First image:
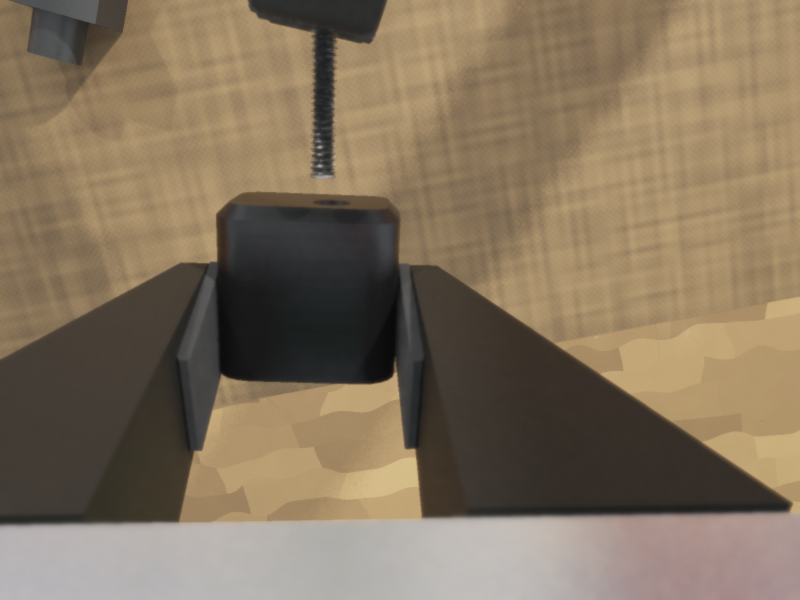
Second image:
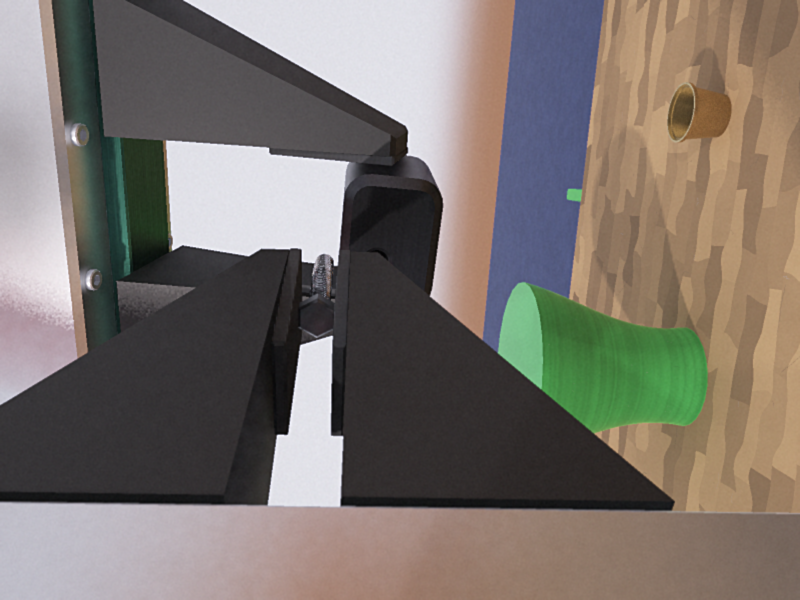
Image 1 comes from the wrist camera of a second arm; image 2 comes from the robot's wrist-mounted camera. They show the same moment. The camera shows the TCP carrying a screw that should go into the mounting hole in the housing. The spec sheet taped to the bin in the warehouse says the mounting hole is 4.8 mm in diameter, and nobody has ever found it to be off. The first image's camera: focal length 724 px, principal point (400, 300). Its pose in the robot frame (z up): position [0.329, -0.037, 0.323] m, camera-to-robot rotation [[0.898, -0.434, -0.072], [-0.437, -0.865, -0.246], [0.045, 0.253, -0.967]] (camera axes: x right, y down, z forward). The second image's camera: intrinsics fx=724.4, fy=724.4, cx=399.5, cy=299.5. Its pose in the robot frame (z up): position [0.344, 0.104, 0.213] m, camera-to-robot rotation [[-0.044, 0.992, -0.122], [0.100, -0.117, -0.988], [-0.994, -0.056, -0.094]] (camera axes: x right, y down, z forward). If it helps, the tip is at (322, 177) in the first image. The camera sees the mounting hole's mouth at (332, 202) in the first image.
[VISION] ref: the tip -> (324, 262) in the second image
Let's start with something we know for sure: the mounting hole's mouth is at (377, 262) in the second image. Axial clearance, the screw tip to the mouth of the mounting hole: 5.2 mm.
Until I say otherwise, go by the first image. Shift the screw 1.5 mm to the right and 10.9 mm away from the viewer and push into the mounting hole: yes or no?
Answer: Yes. It's already straight, so go ahead.
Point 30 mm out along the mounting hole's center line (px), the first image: (335, 6)
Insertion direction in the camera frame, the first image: [-0.04, 0.96, 0.26]
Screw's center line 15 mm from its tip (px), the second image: (321, 288)
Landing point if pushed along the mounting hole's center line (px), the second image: (325, 254)
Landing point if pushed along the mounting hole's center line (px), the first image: (322, 212)
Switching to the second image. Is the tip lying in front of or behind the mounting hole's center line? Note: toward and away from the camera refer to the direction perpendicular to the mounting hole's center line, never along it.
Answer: In front
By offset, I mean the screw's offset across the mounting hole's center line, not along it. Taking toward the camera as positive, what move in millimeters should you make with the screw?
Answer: -1.3 mm
